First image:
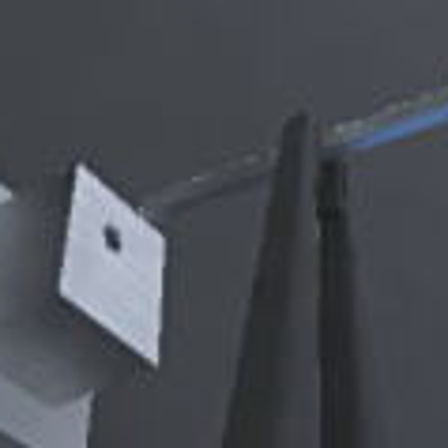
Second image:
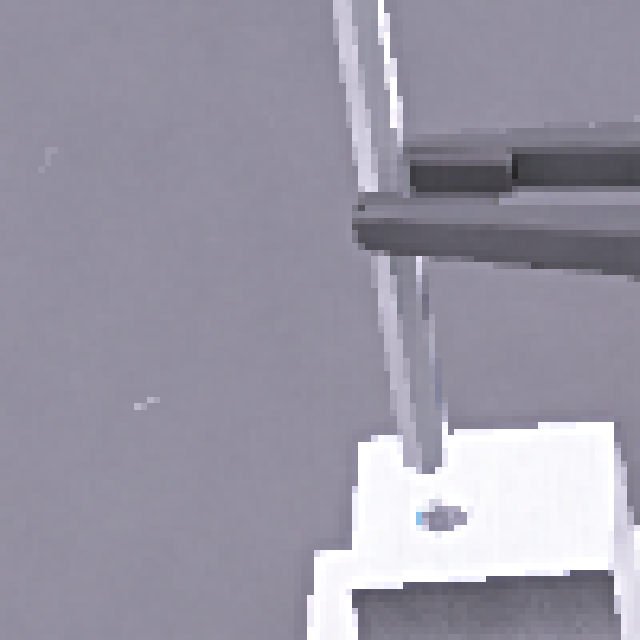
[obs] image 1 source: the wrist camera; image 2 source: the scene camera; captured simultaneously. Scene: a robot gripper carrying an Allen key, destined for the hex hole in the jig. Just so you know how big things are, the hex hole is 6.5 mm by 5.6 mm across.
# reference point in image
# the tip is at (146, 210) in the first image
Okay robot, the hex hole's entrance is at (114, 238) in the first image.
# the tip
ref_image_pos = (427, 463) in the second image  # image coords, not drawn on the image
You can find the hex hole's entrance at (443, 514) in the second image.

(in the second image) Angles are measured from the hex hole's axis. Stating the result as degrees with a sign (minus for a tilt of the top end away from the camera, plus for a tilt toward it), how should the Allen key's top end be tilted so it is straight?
+7°
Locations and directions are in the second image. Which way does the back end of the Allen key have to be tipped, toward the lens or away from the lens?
Toward the lens
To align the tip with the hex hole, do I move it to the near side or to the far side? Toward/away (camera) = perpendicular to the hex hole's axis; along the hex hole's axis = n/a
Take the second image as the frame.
far side
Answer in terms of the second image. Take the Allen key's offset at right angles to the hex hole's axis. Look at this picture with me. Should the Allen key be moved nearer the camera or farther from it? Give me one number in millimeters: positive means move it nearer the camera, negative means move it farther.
-2.7 mm
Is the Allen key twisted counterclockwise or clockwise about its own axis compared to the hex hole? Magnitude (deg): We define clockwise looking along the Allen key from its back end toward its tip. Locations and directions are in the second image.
Unclear from this view: somewhere between 14° clockwise and 25° counterclockwise. I'd look again from closer, or from another side.
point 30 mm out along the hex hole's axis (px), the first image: (236, 180)
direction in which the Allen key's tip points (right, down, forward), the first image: [-0.92, 0.34, 0.19]
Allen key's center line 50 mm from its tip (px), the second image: (372, 100)
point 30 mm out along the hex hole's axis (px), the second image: (408, 322)
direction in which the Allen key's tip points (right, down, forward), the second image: [0.07, 0.81, 0.59]
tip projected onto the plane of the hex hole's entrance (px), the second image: (439, 528)
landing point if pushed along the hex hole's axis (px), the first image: (106, 230)
